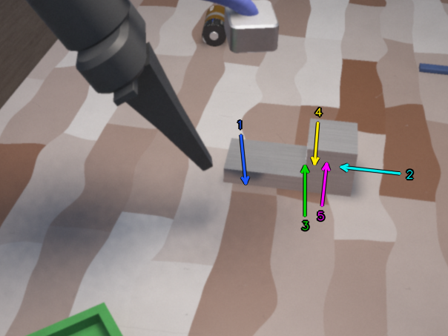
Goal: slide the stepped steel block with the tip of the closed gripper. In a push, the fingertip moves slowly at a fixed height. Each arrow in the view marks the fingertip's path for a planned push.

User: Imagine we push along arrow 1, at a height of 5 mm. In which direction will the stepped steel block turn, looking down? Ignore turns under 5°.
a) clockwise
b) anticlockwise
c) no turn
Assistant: b
